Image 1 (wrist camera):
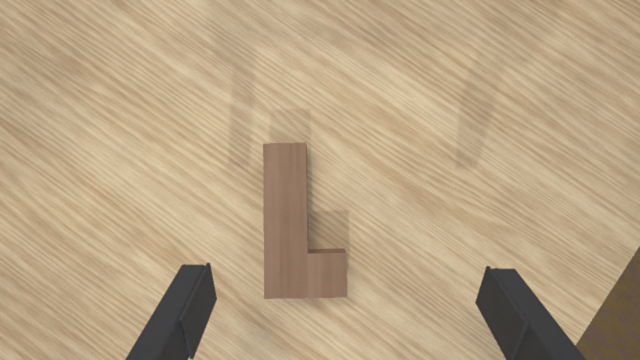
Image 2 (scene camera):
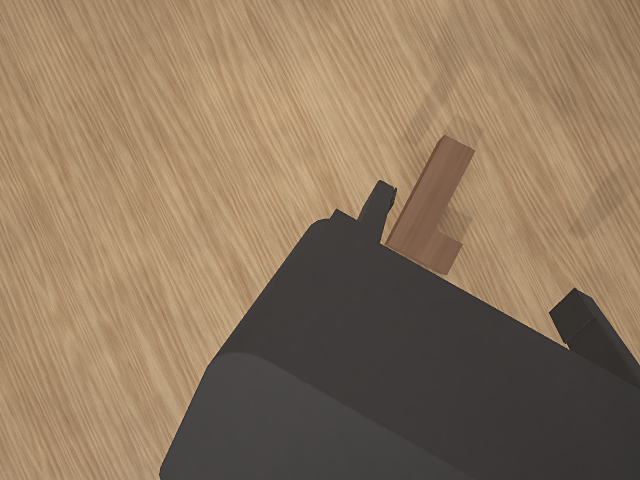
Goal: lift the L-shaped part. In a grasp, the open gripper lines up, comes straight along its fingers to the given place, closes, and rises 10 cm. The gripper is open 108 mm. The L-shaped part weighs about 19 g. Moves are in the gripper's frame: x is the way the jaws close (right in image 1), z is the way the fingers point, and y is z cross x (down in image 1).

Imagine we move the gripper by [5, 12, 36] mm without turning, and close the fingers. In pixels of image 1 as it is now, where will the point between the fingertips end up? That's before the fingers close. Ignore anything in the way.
[350, 249]

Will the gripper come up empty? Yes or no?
No

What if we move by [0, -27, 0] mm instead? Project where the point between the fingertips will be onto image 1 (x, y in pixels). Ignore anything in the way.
[349, 228]

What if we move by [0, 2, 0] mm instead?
[346, 286]

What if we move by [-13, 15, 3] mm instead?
[315, 304]

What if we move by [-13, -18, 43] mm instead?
[316, 191]

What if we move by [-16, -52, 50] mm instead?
[310, 122]

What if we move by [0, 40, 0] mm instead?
[342, 348]
